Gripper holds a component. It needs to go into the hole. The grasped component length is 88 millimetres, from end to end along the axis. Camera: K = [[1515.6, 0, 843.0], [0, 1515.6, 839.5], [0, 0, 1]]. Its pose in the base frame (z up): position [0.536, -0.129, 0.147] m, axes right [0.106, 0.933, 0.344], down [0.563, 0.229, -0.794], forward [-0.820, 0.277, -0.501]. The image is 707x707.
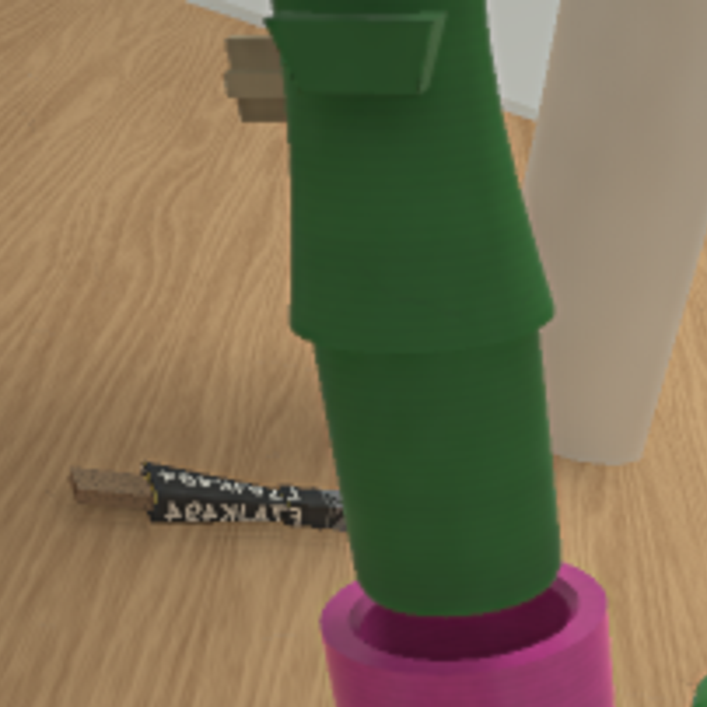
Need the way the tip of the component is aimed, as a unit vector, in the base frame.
[0.00, 0.34, -0.94]

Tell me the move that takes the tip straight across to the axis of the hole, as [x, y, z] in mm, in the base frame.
[0.0, 0.0, 0.0]

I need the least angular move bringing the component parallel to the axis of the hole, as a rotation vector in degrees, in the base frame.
[0, 0, 0]
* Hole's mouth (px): [465, 608]
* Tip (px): [461, 574]
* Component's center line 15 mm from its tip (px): [426, 330]
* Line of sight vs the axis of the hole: 65°
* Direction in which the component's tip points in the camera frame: [-0.01, 0.82, 0.57]
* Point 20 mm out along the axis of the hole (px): [422, 281]
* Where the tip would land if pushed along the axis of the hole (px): [466, 608]
